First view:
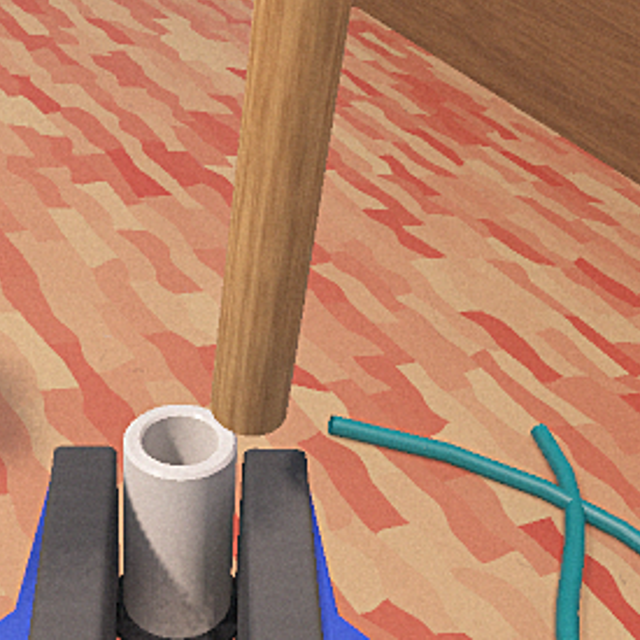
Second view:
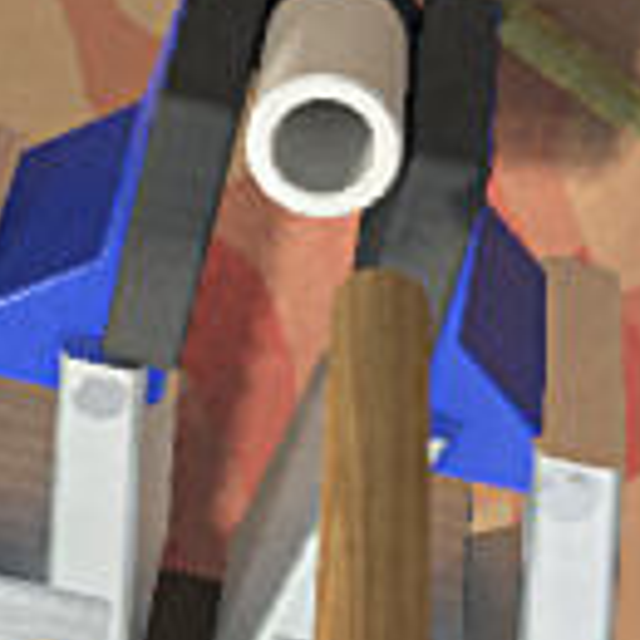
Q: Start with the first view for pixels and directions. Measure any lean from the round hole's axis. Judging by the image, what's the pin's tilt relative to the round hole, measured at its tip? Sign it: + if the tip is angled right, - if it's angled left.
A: -3.2°
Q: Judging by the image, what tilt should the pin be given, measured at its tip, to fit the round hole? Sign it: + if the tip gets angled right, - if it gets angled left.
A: 3.2°
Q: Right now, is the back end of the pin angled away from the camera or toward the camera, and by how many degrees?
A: Toward the camera, 9.1 degrees
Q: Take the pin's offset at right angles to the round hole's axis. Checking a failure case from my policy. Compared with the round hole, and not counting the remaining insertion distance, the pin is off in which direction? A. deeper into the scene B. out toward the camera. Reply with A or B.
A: B
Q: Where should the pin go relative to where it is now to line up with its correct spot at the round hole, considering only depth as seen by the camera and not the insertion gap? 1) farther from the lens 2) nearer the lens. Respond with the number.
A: 1
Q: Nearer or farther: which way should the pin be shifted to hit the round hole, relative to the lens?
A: Farther
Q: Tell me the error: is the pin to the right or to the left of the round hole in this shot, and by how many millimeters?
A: To the right, 7 millimeters
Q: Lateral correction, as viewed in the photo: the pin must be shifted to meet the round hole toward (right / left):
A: Left
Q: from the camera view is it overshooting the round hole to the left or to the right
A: to the right
